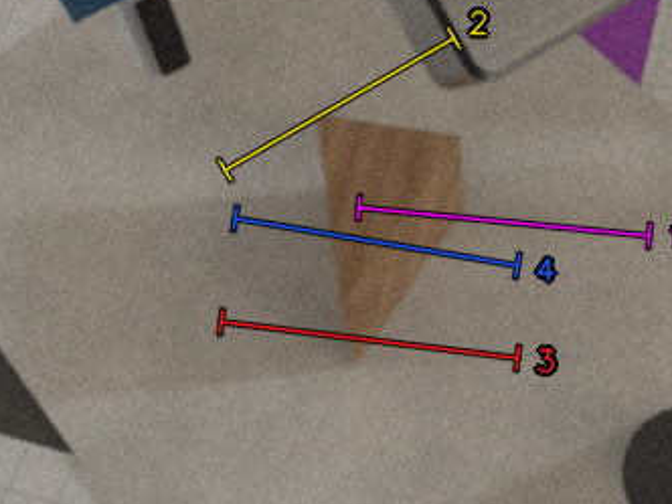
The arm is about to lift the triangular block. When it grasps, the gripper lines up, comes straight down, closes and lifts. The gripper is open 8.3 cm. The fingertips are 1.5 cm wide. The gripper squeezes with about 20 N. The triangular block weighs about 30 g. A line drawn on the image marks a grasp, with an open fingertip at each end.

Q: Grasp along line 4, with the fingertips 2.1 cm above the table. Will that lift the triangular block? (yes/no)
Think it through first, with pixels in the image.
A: Open fingertips: [235, 218] and [517, 265]
Way in: clear.
The fingers overlap it by 2.3 cm from their tips.
Width at the pads: 2.8 cm
Once gripped, the pads press on it about 20° from head-on.
Weight: about 30 g
Center of mass: [379, 219], 0.7 cm horizontally from the middle of where it's gripped
The pads can hold that.
Answer: yes
